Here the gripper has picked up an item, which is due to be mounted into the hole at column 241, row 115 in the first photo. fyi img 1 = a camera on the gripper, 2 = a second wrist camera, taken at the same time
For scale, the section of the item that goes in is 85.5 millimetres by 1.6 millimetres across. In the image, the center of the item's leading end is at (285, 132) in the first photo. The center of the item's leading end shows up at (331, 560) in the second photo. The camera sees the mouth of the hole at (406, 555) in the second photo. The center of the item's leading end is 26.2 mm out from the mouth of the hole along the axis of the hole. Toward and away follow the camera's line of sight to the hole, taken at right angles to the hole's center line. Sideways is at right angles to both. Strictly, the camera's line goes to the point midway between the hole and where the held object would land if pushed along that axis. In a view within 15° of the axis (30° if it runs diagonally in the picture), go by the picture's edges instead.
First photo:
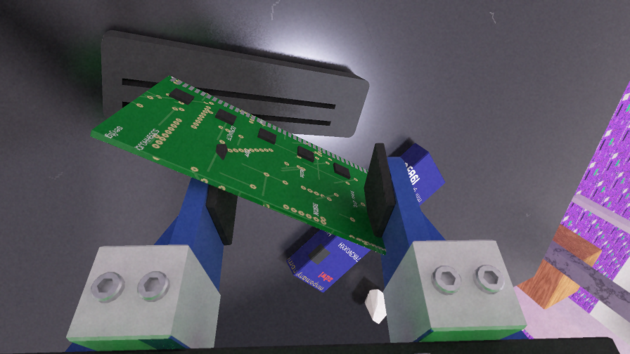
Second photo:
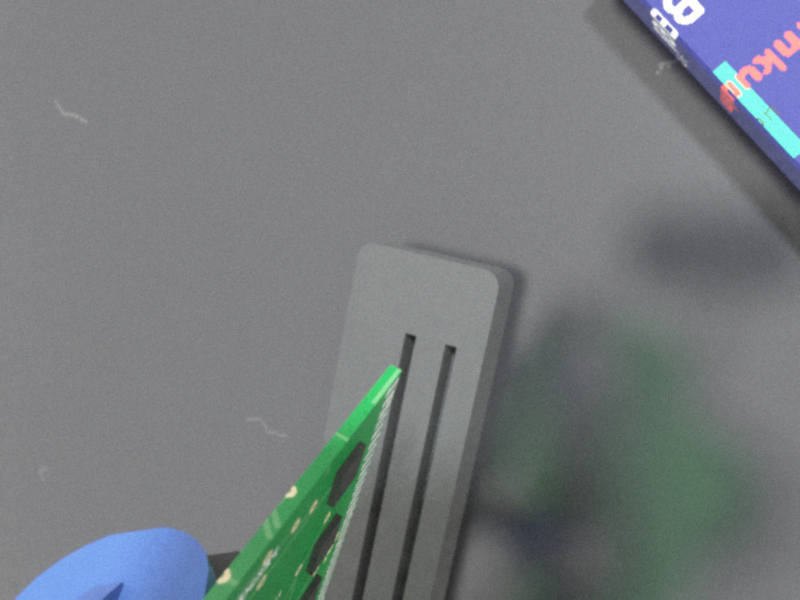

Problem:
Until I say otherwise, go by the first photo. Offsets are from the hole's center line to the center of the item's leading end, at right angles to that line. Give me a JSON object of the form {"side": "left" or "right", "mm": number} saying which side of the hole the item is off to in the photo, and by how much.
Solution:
{"side": "right", "mm": 9.8}
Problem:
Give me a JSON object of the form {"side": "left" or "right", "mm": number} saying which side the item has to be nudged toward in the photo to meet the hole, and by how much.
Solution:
{"side": "left", "mm": 9.8}
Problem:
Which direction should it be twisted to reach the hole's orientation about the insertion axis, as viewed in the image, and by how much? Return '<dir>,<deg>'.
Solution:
counterclockwise,14
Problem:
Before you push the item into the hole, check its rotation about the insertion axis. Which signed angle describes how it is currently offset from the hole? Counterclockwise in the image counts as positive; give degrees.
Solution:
-14°
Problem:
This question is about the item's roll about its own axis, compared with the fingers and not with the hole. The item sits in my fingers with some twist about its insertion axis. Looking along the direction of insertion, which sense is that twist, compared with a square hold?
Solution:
Clockwise
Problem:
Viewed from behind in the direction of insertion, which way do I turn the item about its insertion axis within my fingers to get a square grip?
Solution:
Anticlockwise
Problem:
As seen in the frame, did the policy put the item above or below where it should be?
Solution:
Above
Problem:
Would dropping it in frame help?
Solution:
Yes
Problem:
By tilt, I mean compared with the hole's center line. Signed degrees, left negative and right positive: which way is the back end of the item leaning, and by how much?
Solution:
-22°
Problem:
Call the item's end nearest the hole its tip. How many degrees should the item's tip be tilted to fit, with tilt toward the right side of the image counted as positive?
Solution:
-22°
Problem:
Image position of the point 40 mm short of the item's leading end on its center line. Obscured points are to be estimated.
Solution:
(280, 191)
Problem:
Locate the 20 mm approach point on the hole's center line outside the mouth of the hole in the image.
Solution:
(255, 135)
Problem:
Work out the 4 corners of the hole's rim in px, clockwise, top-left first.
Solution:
(126, 101), (328, 121), (327, 125), (126, 108)
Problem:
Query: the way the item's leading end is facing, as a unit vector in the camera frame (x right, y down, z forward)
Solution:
[-0.04, -0.50, 0.87]
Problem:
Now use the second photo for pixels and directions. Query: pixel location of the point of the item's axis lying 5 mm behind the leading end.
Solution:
(316, 583)
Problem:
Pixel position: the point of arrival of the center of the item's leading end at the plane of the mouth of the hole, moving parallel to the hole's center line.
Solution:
(395, 505)
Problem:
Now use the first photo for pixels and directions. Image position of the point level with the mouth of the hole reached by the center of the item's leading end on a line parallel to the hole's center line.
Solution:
(264, 107)
